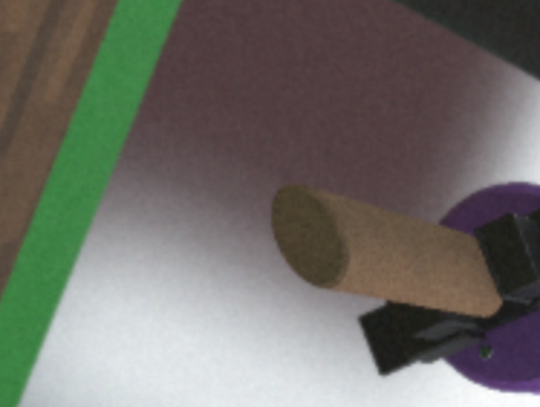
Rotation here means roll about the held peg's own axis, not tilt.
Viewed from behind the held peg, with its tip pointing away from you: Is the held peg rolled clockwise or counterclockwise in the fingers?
Clockwise
